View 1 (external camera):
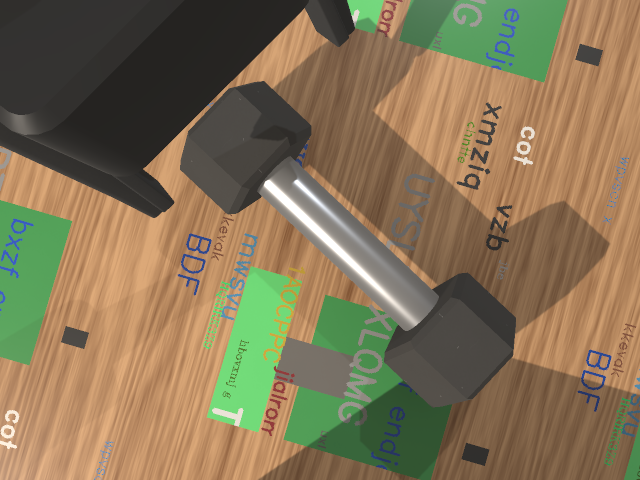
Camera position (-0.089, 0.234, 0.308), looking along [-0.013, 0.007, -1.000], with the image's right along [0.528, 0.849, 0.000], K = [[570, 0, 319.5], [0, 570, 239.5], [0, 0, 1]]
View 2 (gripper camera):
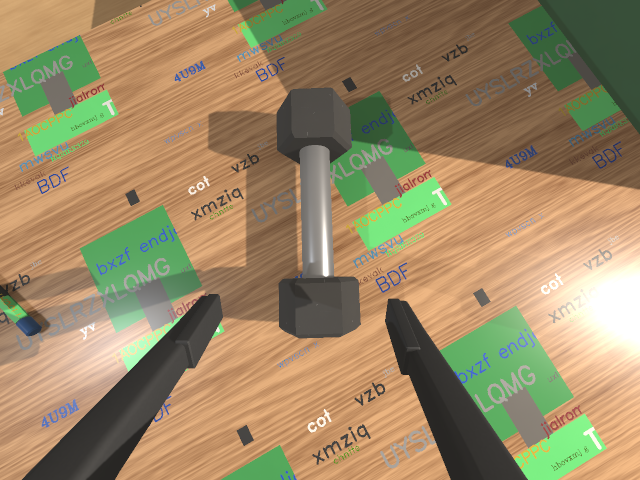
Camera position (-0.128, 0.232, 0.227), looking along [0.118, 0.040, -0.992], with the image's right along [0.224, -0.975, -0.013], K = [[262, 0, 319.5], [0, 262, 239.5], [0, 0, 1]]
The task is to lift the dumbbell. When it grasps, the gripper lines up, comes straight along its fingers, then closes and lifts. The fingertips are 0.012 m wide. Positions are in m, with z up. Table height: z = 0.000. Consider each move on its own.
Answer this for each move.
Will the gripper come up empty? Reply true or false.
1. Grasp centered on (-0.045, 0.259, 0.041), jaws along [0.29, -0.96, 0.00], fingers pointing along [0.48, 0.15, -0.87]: true
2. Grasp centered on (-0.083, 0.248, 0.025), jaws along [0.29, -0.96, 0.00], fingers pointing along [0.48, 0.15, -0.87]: false
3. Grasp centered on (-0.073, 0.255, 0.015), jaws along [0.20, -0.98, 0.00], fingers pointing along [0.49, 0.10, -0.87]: false
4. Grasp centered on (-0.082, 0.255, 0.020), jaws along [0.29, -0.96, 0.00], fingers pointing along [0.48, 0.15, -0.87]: false
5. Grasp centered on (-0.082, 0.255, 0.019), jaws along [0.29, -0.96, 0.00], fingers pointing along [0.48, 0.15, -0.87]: false
